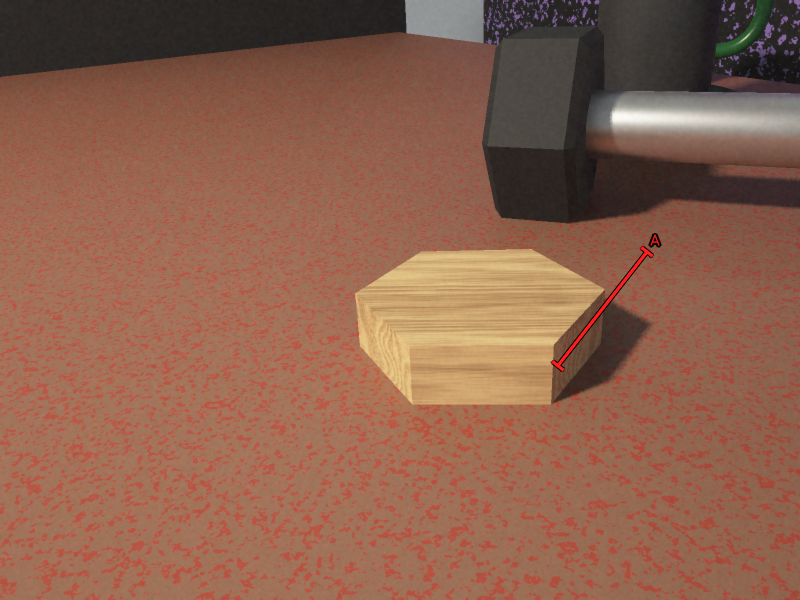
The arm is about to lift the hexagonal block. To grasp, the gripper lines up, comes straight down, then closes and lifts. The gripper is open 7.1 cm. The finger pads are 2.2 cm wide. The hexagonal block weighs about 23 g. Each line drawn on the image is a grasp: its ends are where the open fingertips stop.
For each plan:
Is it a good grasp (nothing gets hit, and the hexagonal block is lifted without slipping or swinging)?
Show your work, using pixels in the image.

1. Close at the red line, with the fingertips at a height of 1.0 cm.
Open fingertips: (557, 365) and (647, 251)
Way in: a finger hits the hexagonal block at (553, 346).
Answer: No.
